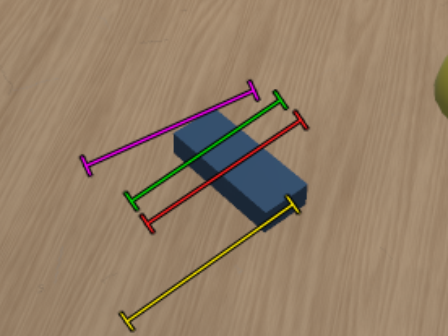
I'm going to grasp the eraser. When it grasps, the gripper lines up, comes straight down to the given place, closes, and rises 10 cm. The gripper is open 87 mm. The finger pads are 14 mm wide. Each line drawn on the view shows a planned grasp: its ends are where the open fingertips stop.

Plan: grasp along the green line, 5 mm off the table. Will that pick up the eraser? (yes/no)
yes
